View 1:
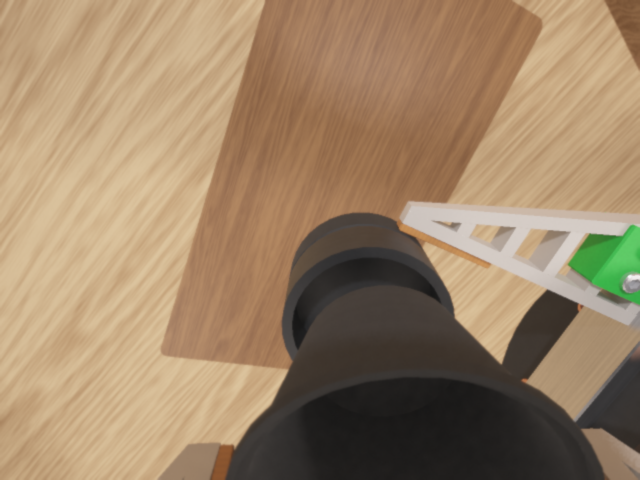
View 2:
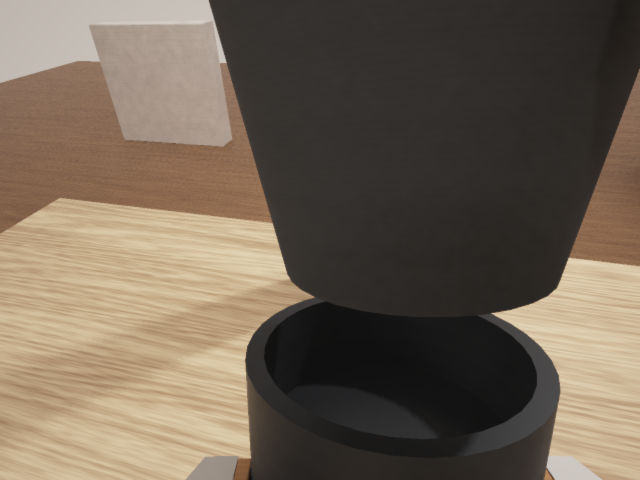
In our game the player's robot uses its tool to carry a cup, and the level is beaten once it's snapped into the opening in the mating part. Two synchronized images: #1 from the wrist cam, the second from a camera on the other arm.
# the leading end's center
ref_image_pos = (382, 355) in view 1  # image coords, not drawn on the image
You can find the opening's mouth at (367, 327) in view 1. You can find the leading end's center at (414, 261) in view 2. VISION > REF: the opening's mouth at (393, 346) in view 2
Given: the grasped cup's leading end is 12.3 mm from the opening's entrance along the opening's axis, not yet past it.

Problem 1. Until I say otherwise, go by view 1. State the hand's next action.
Swing the cup's tail end 2° right, pivoting on its leading end. Shift the cup 2 mm left. Then slide it straight in.
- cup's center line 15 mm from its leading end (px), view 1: (391, 411)
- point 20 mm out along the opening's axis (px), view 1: (378, 385)
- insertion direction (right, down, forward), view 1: [0.01, -0.35, 0.94]
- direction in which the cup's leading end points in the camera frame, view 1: [0.04, -0.38, 0.92]
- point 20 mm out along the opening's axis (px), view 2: (402, 198)
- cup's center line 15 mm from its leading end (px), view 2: (416, 136)
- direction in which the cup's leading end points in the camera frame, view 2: [0.04, 0.96, 0.27]
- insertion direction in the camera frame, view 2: [0.00, 0.96, 0.28]
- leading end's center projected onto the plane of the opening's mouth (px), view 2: (408, 350)
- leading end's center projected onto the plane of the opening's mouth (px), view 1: (375, 323)
